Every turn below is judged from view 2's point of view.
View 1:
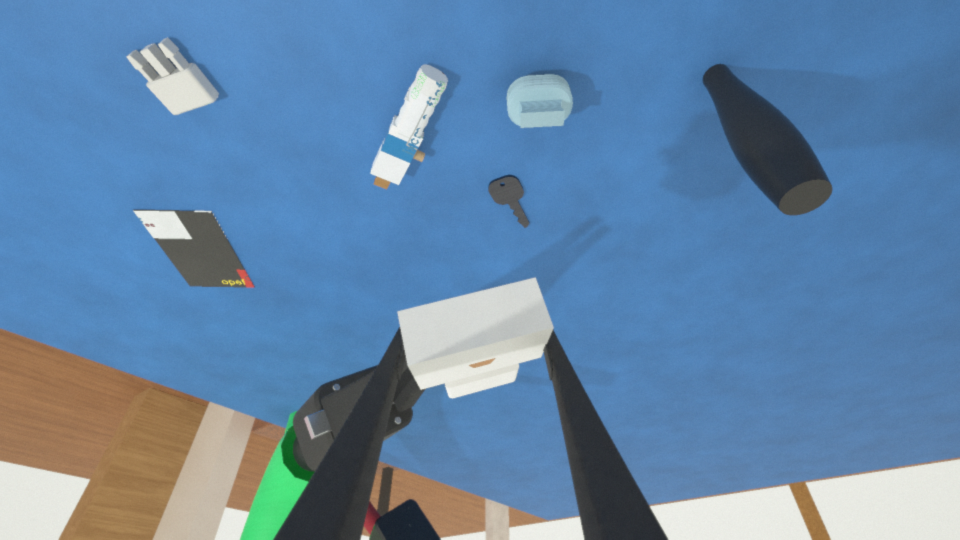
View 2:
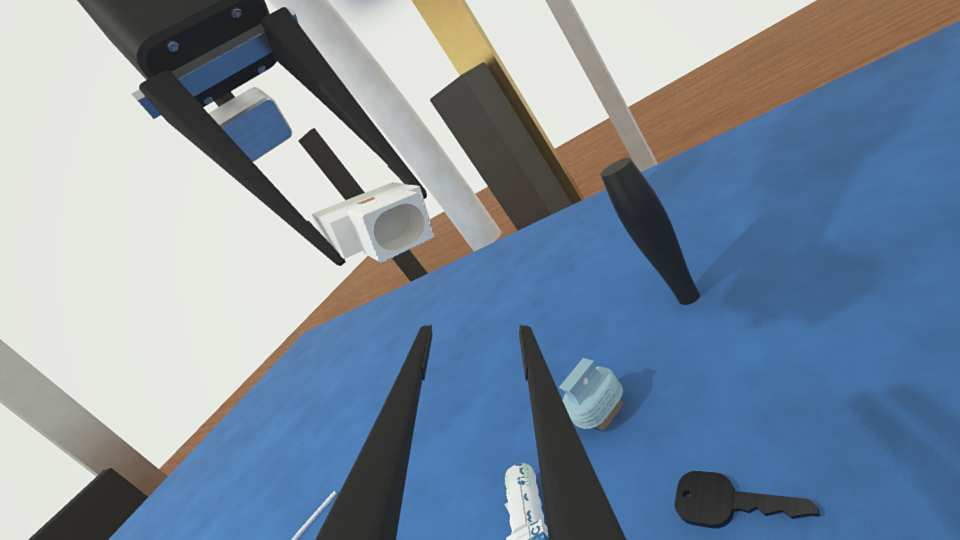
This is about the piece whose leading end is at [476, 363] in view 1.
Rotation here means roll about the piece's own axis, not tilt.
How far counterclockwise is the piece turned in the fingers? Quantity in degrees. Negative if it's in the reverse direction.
-15
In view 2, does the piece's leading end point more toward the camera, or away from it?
Toward
